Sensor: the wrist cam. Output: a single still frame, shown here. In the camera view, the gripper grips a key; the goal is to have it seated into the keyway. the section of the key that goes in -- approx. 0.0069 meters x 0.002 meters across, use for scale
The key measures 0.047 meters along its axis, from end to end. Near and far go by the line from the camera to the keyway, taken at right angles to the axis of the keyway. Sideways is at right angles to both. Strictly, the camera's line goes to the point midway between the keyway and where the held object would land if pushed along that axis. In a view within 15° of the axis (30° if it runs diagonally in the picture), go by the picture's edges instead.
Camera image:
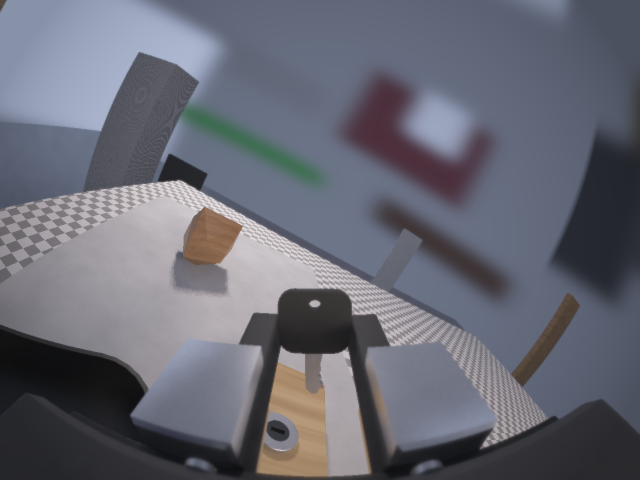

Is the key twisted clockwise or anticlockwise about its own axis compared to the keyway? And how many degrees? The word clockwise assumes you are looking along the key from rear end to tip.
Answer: 0°
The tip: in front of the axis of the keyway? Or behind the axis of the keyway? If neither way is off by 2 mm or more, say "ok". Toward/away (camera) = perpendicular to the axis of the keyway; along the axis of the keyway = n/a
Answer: ok
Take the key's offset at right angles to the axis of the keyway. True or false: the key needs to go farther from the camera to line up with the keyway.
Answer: True
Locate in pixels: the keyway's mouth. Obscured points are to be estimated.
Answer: [277, 430]
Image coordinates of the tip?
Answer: [314, 392]
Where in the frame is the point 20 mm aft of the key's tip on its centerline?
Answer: [314, 355]
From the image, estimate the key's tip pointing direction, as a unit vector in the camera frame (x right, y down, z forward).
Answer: [-0.02, 0.98, 0.19]
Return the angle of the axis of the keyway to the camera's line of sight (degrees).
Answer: 38°
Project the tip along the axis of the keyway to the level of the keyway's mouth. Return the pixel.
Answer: [276, 432]
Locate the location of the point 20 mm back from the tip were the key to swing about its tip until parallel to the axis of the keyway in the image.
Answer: [340, 361]
